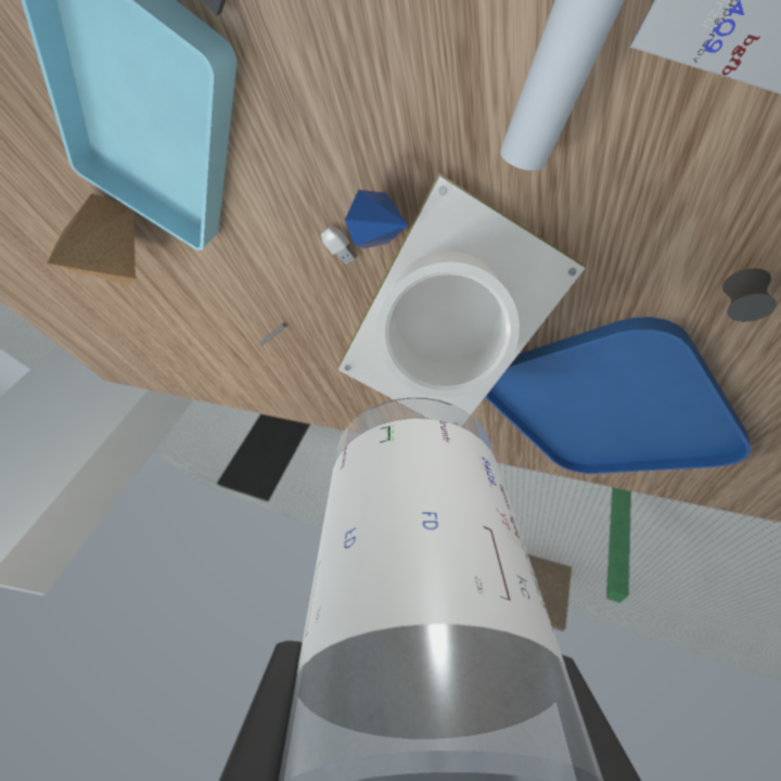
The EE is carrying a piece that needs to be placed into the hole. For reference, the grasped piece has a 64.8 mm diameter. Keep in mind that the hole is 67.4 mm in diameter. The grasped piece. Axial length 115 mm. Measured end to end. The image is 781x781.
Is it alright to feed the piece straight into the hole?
No. Swing the piece's back end 6.3° left and 5.4° toward the camera, pivoting on its leading end. Shift the piece 14.0 mm right and 27.0 mm toward the camera. Then guide it straight in.

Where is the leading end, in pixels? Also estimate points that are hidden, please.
(413, 458)

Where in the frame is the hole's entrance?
(446, 335)

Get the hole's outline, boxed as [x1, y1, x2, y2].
[388, 275, 506, 387]

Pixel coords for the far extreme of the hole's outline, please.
(443, 387)

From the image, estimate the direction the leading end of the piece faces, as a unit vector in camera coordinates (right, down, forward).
[0.00, -0.54, 0.84]

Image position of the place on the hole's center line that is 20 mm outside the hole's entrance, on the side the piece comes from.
(446, 347)

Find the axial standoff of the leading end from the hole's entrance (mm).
81.0 mm

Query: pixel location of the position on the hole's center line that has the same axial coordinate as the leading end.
(449, 403)

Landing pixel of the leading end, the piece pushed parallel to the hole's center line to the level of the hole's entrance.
(421, 377)

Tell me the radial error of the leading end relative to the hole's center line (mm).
30.5 mm
